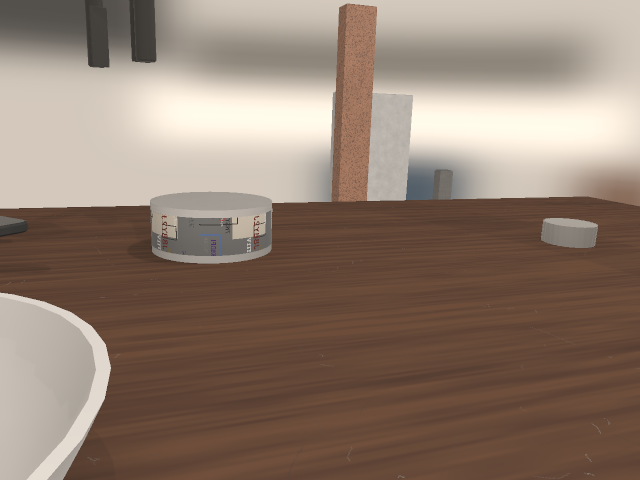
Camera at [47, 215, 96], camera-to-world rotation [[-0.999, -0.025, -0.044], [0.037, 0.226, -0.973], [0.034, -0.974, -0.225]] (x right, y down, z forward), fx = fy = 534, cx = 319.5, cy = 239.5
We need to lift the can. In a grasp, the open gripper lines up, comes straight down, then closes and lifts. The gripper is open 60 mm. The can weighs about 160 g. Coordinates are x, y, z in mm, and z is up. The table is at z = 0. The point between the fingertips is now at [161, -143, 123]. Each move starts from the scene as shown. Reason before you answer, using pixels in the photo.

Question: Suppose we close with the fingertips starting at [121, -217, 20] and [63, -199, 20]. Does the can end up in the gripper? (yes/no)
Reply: Open fingertips: [206, 208] and [276, 214]
Their height above the table: 20 mm
Way in: clear.
The fingers overlap it by 15 mm from their tips.
They meet a corner or a slope.
That's too steep for friction to hold.
Answer: no

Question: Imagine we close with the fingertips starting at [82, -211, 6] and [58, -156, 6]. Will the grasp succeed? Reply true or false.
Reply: Open fingertips: [253, 227] and [281, 244]
Their height above the table: 6 mm
Way in: clear.
The fingers overlap it by 29 mm from their tips.
They meet a corner or a slope.
That's too steep for friction to hold.
Answer: false
